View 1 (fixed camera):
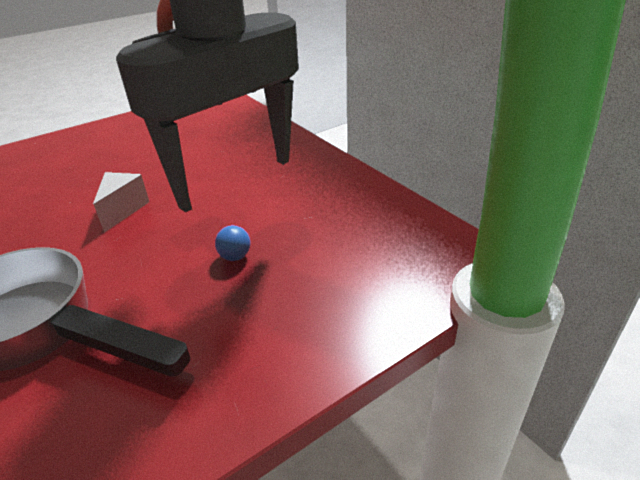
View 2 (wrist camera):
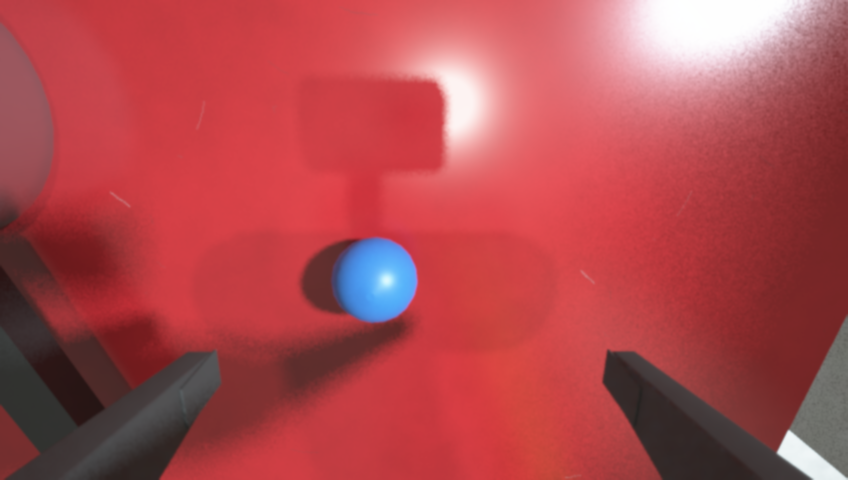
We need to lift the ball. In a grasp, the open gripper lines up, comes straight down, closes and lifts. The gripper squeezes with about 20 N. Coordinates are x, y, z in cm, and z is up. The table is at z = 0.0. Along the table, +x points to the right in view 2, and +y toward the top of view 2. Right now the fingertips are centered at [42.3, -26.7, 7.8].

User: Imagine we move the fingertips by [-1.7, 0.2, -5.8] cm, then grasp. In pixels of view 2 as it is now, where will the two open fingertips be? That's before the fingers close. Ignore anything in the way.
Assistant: [240, 279] and [502, 280]

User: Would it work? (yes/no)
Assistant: yes
